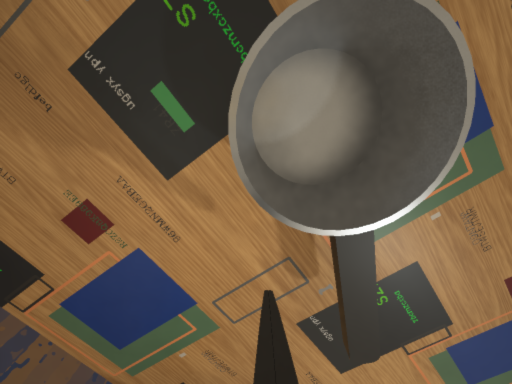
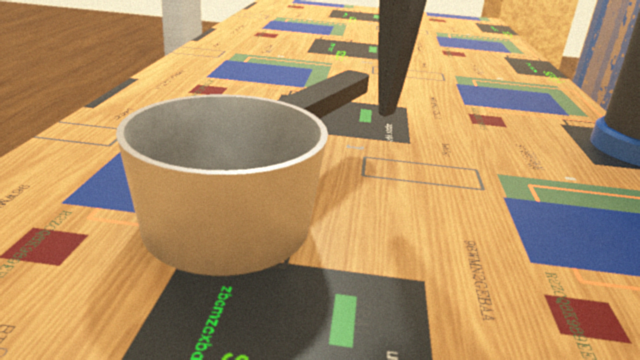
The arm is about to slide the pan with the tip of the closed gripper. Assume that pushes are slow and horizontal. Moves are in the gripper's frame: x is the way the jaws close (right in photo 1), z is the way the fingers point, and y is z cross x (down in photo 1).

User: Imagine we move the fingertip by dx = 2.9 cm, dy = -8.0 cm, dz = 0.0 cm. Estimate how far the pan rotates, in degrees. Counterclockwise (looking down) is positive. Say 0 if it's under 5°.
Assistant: 0

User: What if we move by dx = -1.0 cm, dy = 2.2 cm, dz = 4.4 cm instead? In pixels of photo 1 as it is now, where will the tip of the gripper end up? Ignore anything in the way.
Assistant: (252, 276)

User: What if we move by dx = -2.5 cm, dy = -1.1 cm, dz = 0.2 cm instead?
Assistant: (229, 279)

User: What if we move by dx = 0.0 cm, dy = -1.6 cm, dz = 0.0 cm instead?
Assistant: (268, 276)

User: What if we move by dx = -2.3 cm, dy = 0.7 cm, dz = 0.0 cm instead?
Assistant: (232, 303)
